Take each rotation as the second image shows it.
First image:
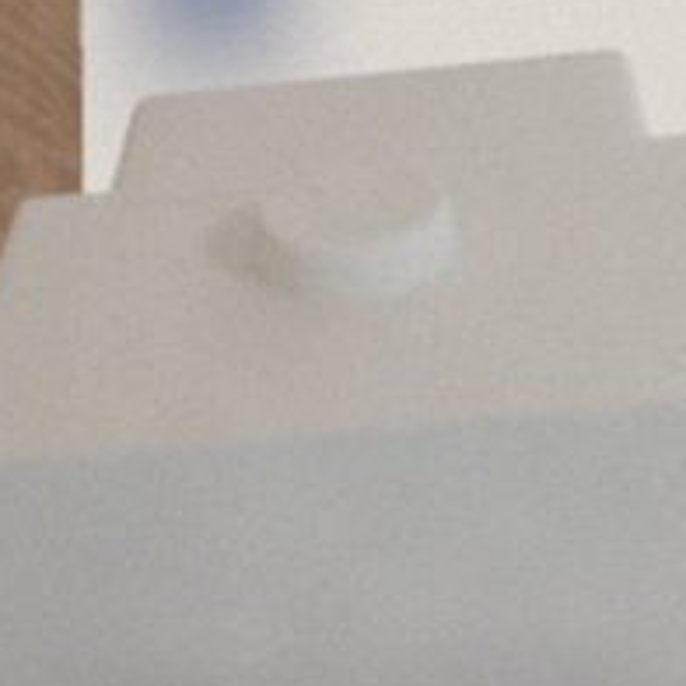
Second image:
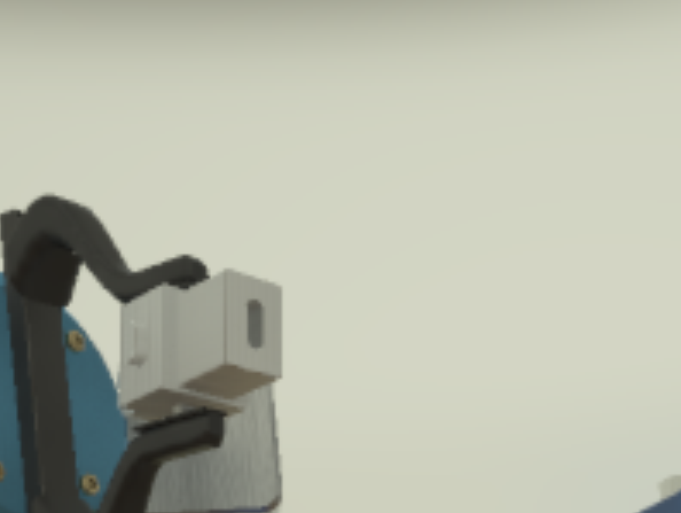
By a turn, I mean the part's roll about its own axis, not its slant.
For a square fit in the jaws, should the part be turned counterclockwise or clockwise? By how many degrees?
Counterclockwise, 7°
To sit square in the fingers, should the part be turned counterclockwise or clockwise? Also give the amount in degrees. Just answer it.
Counterclockwise, 7°
